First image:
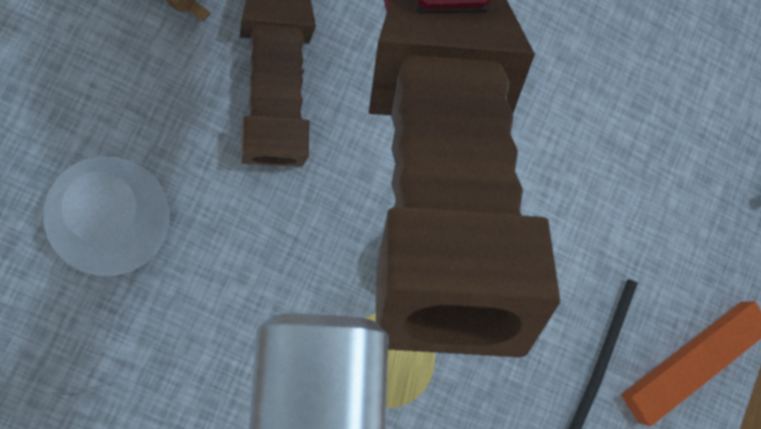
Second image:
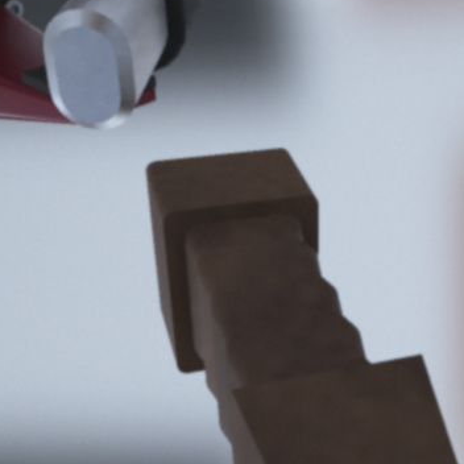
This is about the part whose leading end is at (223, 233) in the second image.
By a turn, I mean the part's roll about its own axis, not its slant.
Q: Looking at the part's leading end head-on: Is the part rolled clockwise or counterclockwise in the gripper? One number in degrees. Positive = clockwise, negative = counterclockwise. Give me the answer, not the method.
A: 0
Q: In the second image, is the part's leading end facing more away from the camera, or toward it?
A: away
